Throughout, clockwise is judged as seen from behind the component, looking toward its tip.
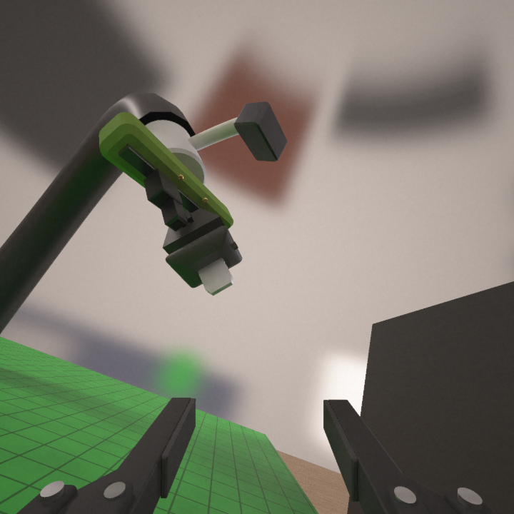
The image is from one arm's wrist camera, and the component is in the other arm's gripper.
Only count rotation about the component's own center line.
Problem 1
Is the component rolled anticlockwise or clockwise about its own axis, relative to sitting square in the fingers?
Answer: Anticlockwise
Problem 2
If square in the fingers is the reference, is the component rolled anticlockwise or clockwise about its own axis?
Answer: Anticlockwise
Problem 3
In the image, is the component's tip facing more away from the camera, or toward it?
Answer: Toward
